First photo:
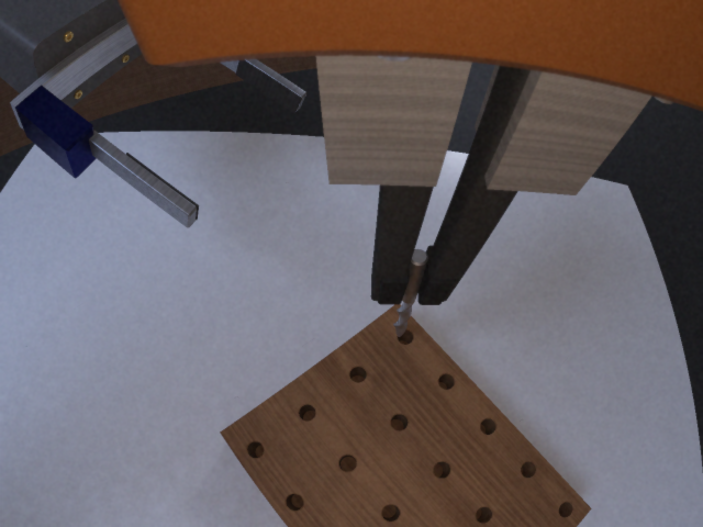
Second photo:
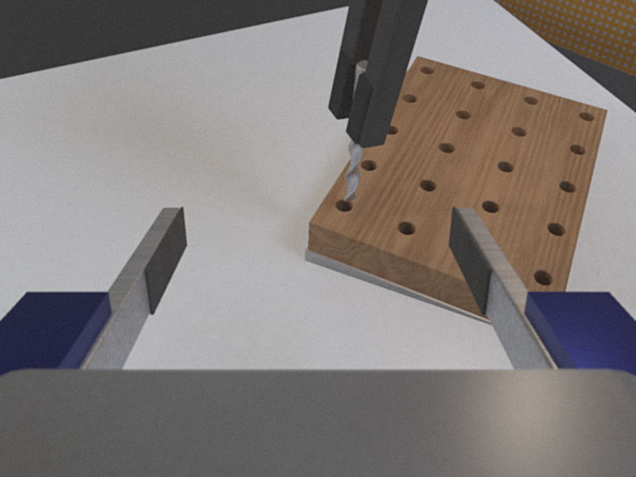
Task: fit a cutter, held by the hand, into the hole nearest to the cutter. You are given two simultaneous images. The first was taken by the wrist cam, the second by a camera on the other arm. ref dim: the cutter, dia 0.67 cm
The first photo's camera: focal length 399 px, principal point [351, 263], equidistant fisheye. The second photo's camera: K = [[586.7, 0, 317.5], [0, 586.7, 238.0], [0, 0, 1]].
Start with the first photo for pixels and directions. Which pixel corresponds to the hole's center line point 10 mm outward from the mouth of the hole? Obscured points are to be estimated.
[407, 329]

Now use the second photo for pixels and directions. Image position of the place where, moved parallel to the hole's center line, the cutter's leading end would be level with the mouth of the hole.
[348, 211]

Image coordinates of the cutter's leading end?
[349, 198]

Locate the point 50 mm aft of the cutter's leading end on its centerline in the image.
[360, 110]

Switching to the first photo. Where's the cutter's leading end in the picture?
[398, 330]

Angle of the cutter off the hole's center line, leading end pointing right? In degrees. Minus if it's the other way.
0.0

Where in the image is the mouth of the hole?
[405, 336]

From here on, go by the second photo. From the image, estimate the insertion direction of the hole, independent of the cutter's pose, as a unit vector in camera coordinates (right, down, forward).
[-0.04, 0.65, 0.76]

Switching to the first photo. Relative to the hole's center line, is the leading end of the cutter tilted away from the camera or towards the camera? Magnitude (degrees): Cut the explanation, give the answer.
0.0°

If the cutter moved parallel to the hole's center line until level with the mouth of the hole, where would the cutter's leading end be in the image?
[397, 336]

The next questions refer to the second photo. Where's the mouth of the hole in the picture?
[344, 204]

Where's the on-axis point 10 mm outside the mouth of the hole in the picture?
[345, 190]

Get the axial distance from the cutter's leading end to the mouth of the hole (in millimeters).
8.5 mm

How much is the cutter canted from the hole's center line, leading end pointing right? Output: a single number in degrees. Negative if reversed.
0.0
